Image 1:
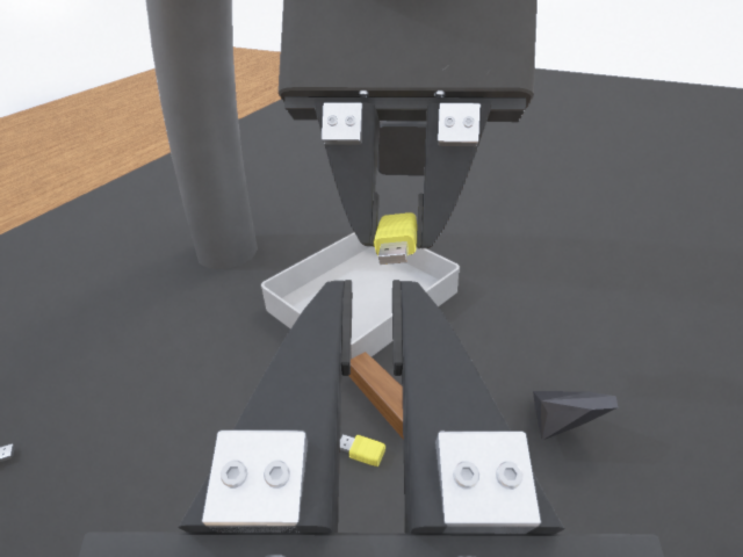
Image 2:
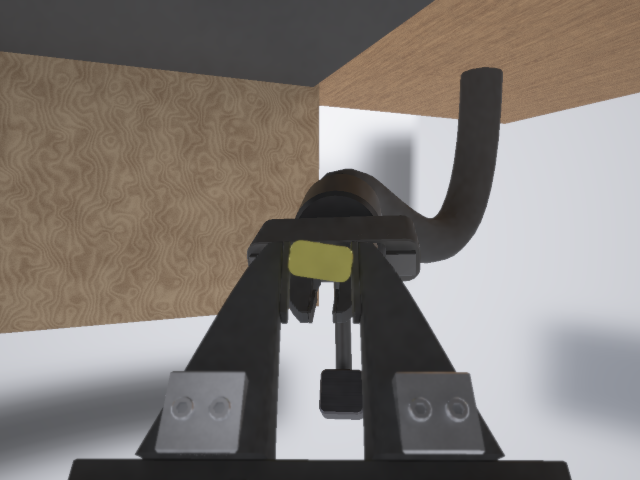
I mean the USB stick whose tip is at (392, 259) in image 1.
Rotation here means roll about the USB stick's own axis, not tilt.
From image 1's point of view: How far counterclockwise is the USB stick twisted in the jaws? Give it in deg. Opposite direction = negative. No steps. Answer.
9

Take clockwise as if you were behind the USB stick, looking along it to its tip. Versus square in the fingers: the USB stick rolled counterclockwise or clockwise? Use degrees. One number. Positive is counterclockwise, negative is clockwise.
-9

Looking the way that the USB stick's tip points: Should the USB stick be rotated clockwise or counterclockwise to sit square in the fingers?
Counterclockwise
